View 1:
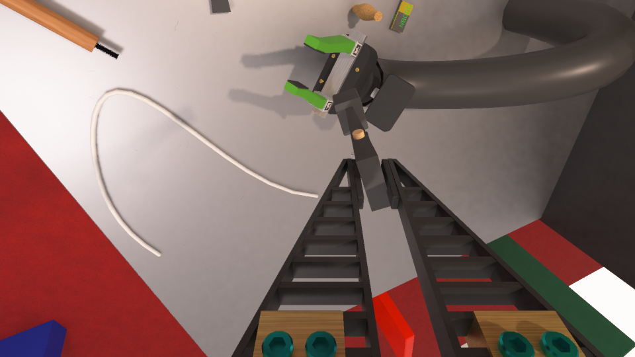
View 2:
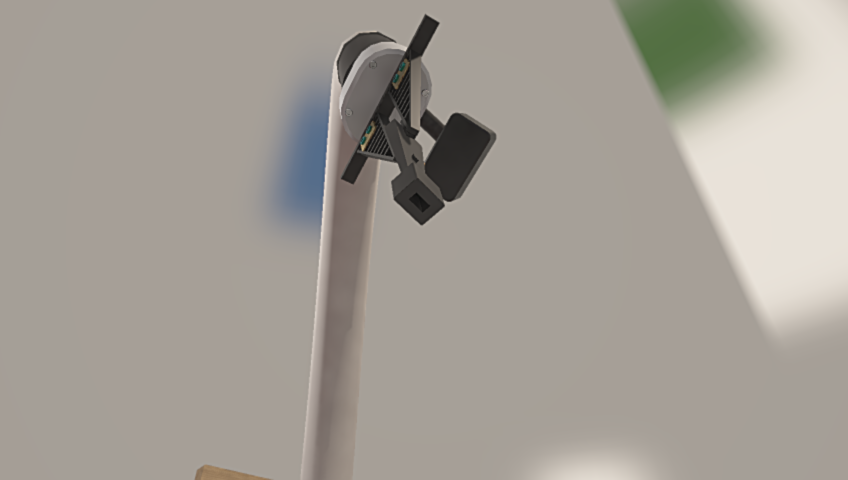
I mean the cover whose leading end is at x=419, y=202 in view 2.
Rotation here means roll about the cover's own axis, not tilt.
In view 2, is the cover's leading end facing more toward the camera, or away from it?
Toward

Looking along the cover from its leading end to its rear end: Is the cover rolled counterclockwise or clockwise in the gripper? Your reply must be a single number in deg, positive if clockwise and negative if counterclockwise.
18

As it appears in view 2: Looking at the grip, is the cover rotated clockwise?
Yes
